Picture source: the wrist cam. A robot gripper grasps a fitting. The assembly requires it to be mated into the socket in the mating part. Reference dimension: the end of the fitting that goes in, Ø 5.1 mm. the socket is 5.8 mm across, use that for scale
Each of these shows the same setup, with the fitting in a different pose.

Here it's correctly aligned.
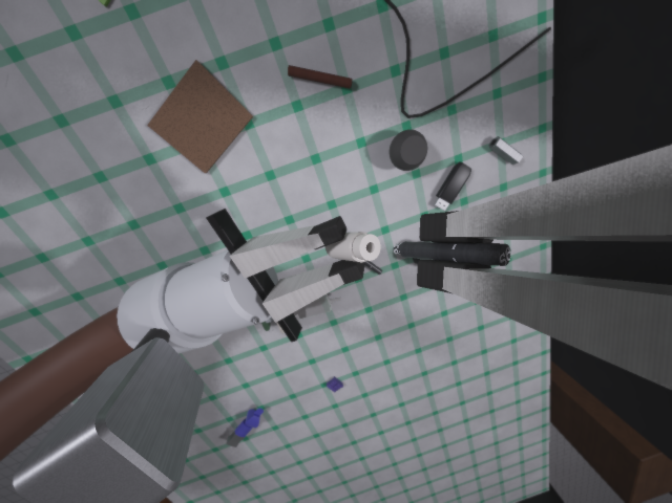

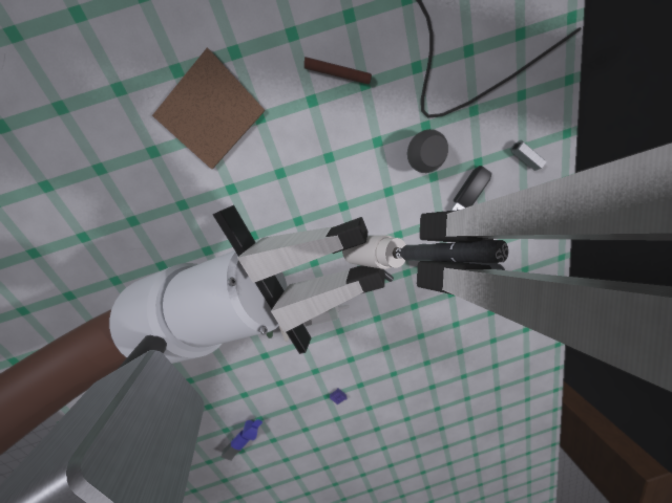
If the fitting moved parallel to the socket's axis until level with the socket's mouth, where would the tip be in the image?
(396, 252)

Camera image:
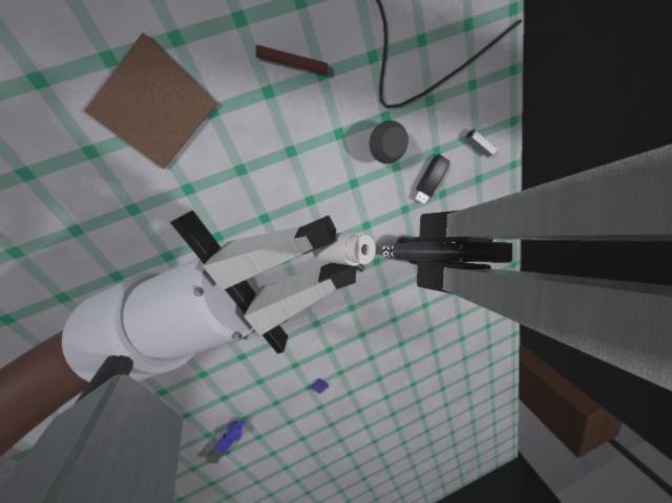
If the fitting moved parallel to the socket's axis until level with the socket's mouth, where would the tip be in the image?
(362, 249)

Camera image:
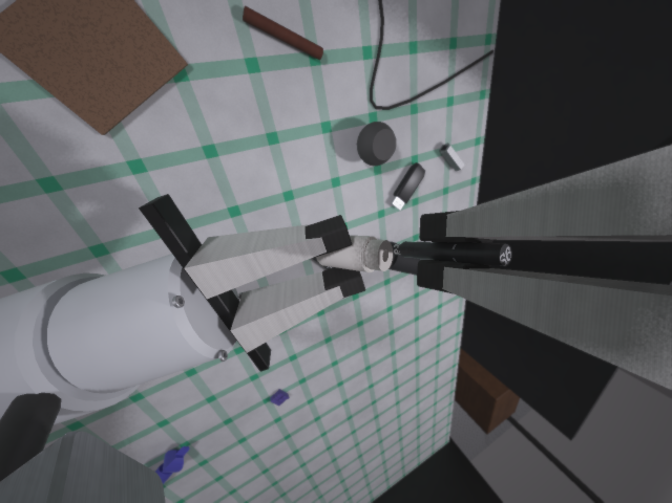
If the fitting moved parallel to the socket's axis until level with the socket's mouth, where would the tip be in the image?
(393, 248)

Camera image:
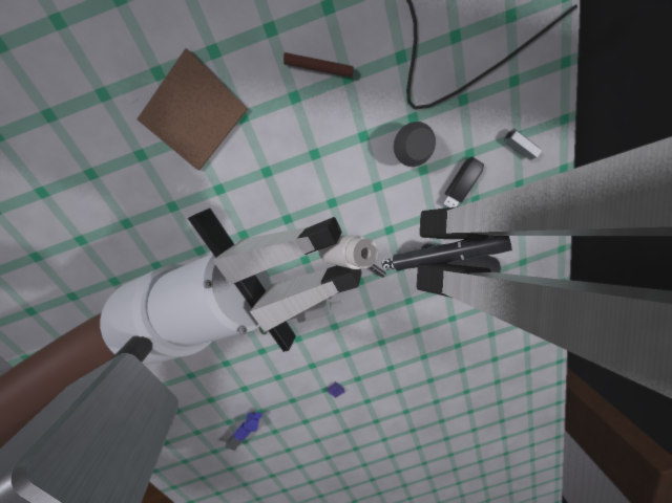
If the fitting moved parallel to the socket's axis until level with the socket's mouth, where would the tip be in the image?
(369, 262)

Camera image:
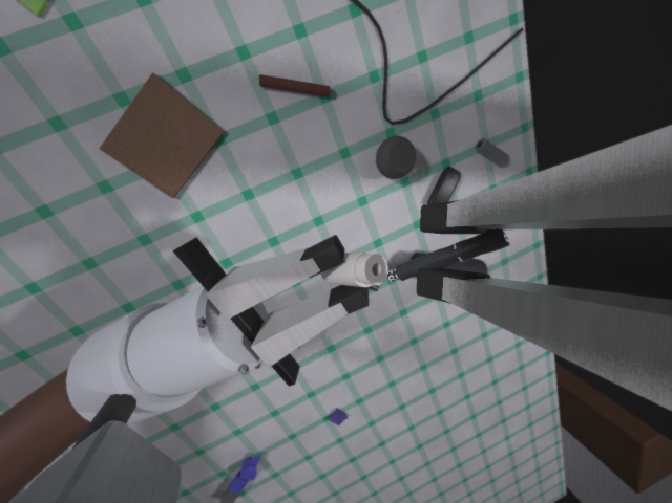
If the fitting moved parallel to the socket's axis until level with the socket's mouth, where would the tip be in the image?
(384, 276)

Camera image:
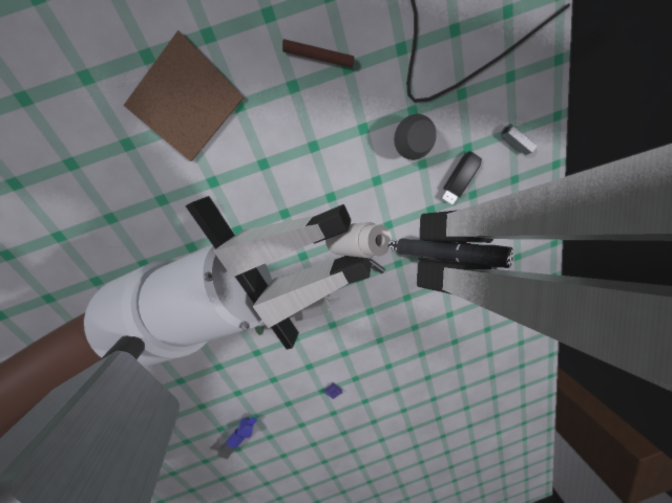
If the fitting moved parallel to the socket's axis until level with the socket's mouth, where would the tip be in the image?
(388, 245)

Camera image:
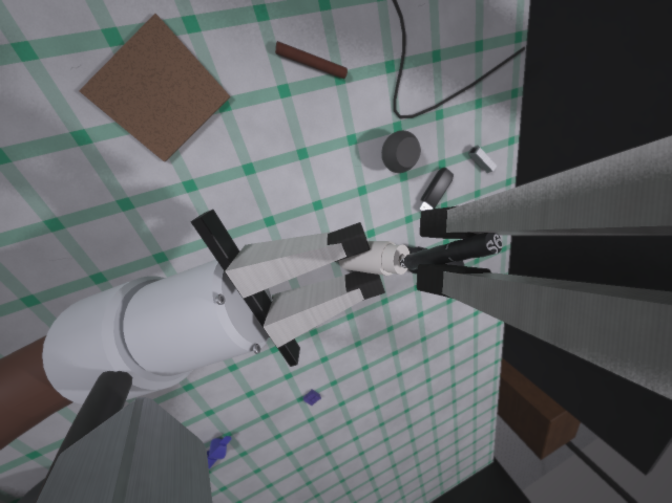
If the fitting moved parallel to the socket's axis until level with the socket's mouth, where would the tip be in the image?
(402, 263)
